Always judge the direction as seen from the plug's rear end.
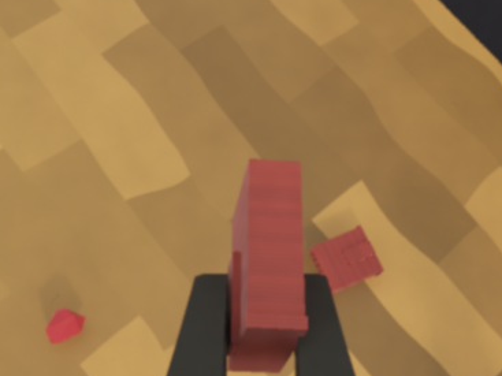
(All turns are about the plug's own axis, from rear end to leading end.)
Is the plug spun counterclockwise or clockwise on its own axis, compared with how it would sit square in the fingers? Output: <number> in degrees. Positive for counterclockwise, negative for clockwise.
-8

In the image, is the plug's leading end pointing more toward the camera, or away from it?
away

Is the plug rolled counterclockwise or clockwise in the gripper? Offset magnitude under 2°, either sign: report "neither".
clockwise
